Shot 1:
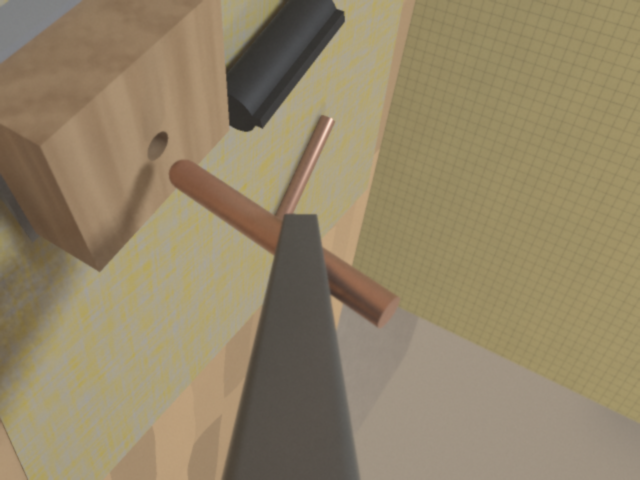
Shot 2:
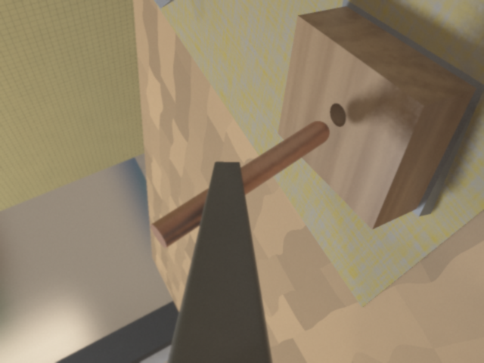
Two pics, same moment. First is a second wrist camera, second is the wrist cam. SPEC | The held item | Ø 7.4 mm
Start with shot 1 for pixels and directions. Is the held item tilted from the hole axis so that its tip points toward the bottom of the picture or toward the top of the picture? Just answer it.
up
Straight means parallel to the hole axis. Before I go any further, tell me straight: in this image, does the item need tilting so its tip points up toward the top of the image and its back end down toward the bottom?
No
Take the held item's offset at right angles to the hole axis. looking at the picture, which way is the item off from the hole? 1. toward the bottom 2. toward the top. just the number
1
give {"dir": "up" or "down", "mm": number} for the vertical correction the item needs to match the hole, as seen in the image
{"dir": "up", "mm": 2.7}
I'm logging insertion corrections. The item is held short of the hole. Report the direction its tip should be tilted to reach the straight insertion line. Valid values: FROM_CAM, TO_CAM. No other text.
TO_CAM
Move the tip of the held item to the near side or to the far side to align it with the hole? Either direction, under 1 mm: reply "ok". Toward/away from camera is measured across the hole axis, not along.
far side
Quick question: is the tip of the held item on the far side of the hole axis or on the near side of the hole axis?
near side
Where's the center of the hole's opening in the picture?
(157, 146)
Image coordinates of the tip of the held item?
(174, 168)
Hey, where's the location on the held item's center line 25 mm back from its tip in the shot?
(251, 219)
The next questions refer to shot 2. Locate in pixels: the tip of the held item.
(325, 127)
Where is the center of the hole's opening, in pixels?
(337, 115)
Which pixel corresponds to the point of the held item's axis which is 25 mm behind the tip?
(266, 166)
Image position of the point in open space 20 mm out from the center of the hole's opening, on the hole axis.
(287, 131)
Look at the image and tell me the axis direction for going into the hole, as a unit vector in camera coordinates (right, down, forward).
[0.86, -0.30, 0.42]
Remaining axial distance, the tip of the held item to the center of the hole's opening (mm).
7.4 mm
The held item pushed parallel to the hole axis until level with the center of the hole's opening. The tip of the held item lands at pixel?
(344, 121)
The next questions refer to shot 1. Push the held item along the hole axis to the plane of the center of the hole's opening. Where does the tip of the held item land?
(149, 154)
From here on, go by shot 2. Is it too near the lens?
Yes
